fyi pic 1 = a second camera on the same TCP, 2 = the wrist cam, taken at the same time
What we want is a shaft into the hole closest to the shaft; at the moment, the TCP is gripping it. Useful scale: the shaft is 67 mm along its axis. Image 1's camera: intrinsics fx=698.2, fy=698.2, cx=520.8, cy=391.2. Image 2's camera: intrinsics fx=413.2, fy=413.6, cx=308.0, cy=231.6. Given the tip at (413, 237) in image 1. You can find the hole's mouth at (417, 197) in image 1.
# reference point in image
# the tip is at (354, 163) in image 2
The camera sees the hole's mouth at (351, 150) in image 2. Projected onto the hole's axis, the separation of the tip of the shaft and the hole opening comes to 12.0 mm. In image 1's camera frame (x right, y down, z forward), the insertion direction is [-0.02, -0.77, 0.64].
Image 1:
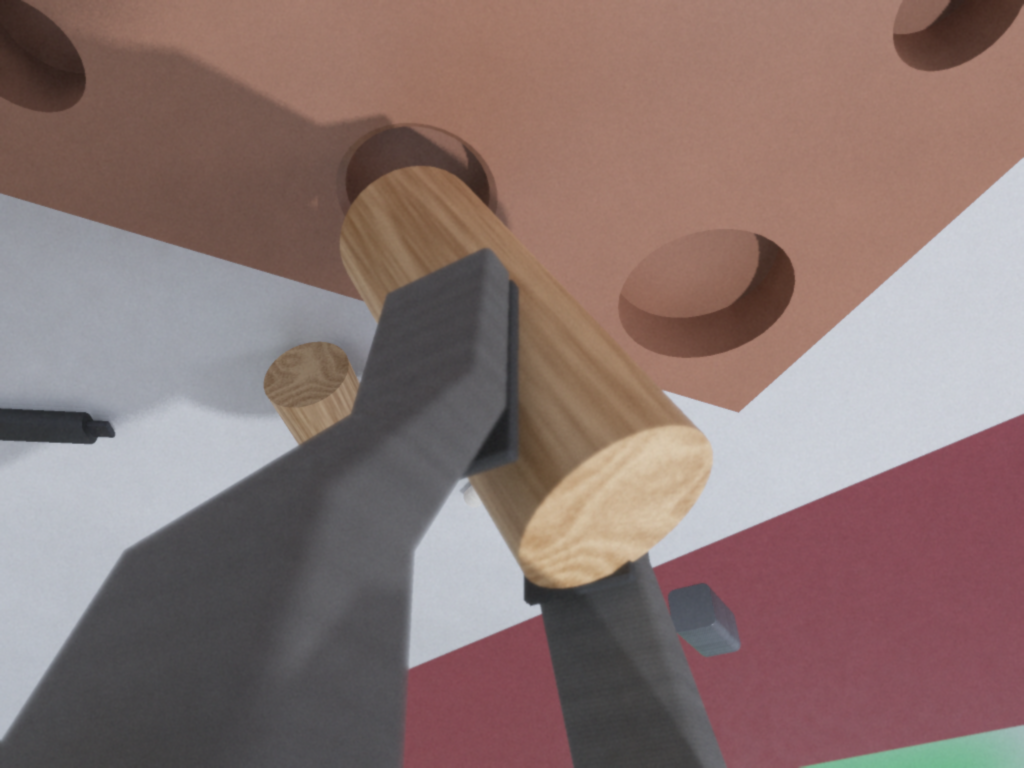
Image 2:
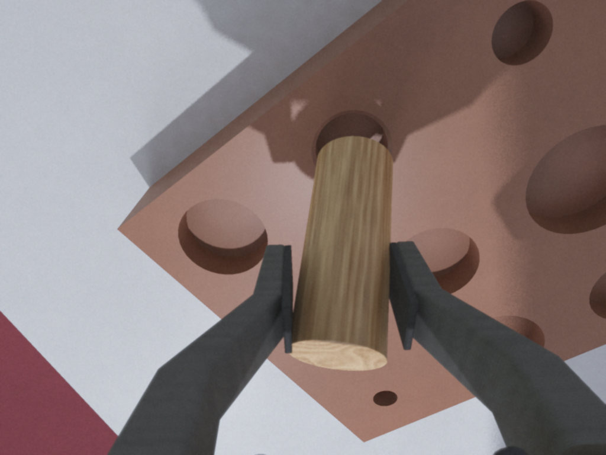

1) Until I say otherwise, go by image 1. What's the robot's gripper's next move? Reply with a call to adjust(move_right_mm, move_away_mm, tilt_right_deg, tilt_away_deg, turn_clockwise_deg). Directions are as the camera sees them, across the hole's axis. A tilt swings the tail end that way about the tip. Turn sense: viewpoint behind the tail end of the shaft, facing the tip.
adjust(-0.1, 0.1, -24, 13, 0)
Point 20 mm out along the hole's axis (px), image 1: (408, 267)
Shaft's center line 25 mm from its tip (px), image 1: (471, 314)
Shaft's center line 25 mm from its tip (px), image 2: (349, 223)
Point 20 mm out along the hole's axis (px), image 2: (356, 172)
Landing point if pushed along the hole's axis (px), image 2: (351, 151)
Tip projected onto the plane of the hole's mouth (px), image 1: (418, 196)
